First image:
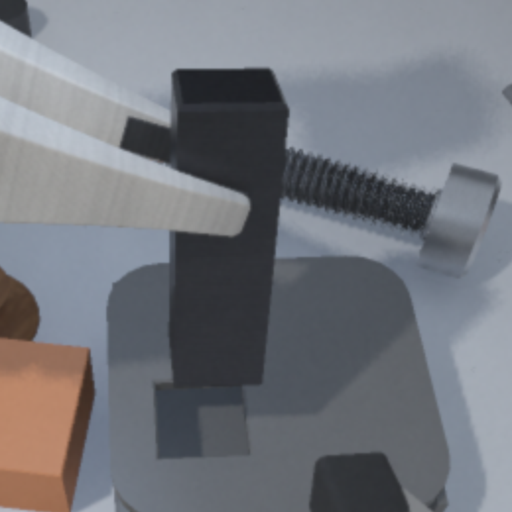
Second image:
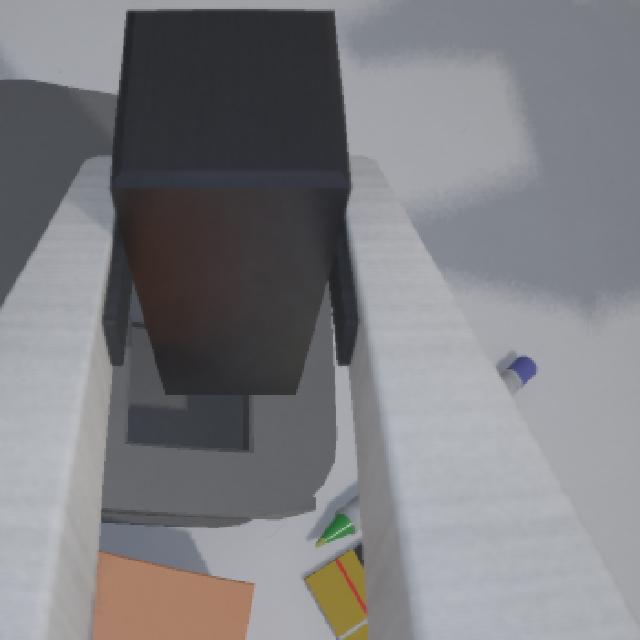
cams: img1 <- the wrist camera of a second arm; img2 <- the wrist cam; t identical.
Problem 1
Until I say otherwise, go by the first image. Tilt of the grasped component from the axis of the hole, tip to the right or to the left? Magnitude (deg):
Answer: Right, 1 deg

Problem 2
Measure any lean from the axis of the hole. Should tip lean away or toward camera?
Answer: away

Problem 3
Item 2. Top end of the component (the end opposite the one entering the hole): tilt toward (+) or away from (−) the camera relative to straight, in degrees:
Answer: -18°

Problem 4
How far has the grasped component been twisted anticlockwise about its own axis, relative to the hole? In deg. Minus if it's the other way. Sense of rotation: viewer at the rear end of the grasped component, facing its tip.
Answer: 0

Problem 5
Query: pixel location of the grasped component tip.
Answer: (213, 362)

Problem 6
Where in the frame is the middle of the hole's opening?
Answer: (201, 416)

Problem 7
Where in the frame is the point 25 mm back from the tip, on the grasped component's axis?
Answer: (217, 282)

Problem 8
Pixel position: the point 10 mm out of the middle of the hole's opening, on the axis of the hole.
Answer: (203, 398)

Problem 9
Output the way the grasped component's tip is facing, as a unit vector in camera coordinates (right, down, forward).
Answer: [0.00, 0.75, 0.66]

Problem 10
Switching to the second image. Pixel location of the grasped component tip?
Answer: (230, 336)

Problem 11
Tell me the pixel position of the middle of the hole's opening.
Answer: (191, 385)

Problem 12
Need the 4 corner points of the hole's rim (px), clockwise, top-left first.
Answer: (133, 320), (249, 333), (250, 449), (127, 440)

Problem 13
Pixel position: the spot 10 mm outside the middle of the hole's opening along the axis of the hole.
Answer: (204, 372)

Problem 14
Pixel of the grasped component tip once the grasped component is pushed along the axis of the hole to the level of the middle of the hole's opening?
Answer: (190, 375)

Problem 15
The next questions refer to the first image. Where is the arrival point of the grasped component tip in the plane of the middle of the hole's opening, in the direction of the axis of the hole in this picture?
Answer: (209, 415)

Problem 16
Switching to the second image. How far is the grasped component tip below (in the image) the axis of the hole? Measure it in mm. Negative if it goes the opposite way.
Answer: -2.2

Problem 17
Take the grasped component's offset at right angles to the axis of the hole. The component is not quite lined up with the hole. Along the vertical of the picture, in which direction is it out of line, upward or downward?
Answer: Upward
